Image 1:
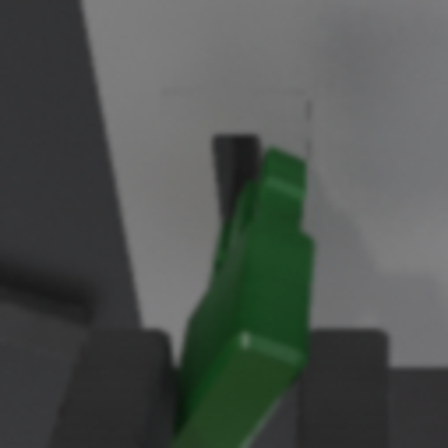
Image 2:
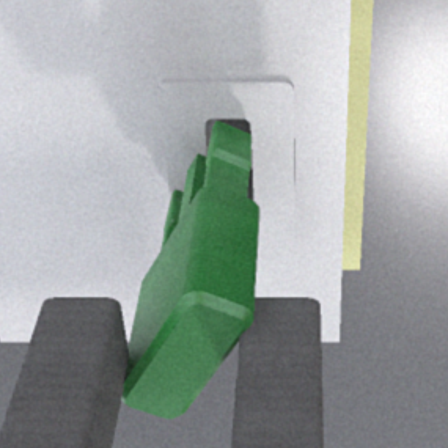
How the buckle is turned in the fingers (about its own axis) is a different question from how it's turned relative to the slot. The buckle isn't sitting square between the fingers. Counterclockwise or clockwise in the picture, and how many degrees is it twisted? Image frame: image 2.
Clockwise, 29°
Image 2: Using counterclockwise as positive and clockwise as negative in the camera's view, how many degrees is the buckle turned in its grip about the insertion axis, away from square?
-29°
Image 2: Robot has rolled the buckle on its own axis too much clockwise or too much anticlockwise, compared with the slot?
clockwise
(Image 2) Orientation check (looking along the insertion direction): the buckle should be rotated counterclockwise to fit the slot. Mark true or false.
True
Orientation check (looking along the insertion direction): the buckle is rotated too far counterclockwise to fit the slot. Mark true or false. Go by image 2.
False
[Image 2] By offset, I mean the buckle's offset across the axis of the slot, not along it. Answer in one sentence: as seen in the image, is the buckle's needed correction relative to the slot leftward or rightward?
Its needed correction is rightward.
